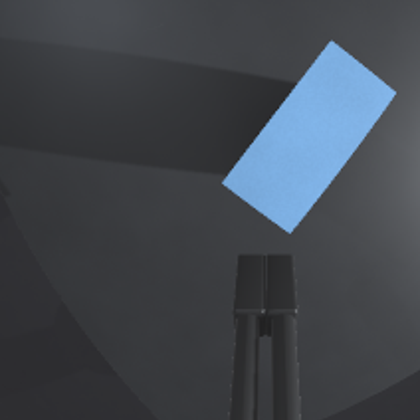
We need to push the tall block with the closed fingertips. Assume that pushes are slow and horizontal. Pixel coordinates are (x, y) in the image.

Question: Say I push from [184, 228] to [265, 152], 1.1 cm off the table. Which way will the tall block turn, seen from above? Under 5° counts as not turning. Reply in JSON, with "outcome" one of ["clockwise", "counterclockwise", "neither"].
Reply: {"outcome": "neither"}
